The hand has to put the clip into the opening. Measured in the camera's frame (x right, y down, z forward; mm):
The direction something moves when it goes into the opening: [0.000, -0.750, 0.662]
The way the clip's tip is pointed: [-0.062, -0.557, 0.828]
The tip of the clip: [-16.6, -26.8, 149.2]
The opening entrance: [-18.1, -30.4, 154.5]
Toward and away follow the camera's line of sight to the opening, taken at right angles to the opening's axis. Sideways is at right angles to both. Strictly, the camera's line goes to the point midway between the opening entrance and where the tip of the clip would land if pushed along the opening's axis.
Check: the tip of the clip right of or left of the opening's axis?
Right
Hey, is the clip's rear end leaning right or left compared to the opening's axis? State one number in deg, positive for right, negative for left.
1
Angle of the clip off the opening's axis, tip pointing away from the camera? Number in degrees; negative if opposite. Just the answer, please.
15
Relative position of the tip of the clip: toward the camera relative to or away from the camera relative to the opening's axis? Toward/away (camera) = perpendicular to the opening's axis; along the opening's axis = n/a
Toward
